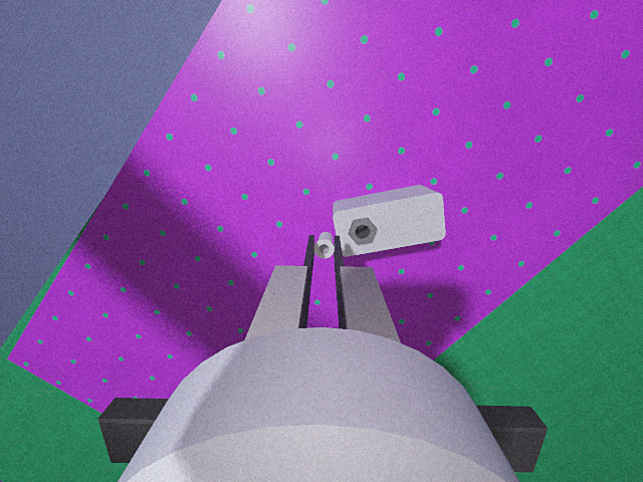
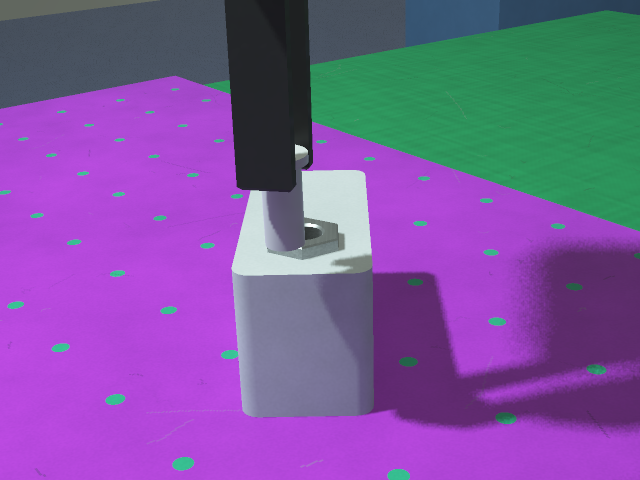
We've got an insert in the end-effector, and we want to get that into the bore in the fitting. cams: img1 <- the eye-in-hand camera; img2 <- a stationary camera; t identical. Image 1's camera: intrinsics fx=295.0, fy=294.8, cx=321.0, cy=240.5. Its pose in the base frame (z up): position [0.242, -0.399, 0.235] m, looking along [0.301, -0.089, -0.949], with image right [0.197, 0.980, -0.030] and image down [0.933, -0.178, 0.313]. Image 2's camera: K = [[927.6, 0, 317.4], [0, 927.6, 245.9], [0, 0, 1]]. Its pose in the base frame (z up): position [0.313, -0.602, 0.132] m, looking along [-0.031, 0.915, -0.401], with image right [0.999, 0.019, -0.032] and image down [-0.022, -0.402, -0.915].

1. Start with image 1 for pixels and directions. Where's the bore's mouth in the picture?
x=362, y=232
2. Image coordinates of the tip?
x=325, y=238
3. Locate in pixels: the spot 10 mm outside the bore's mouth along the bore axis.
x=364, y=236
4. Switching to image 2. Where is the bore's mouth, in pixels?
x=303, y=231
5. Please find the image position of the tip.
x=285, y=242
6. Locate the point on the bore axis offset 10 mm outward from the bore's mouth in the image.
x=301, y=193
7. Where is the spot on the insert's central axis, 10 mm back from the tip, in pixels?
x=282, y=201
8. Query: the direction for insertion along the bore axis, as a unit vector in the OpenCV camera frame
[0.03, 0.92, 0.40]
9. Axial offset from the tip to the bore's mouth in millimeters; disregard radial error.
7.8 mm
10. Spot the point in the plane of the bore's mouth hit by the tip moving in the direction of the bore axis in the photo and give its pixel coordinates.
x=286, y=274
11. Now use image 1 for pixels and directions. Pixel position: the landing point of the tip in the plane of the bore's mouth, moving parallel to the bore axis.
x=326, y=234
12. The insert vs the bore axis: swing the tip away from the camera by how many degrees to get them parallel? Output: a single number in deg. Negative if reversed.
0
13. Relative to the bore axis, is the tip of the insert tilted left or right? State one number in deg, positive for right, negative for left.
2
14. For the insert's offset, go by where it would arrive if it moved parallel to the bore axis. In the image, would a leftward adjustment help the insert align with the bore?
No
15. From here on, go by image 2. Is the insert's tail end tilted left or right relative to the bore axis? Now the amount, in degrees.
Left, 1°
